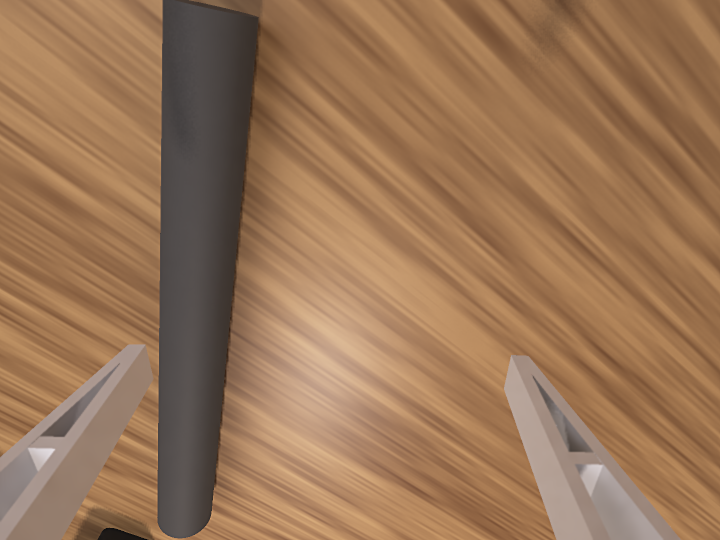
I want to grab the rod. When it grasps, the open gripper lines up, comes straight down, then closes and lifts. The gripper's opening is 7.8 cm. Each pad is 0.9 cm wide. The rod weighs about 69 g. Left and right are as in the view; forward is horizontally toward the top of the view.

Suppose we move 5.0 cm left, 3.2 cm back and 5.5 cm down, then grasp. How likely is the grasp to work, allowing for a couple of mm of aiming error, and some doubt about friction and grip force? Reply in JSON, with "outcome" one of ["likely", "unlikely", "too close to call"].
{"outcome": "likely"}

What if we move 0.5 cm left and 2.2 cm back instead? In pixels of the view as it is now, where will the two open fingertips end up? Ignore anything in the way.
(149, 435) and (473, 444)

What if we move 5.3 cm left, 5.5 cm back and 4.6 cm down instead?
(86, 400) and (302, 407)

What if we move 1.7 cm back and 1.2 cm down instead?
(183, 382) and (485, 391)

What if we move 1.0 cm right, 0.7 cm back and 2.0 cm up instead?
(165, 462) and (583, 474)

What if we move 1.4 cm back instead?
(162, 410) and (498, 420)

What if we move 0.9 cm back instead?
(158, 393) and (501, 403)

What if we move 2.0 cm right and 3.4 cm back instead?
(256, 469) and (567, 478)
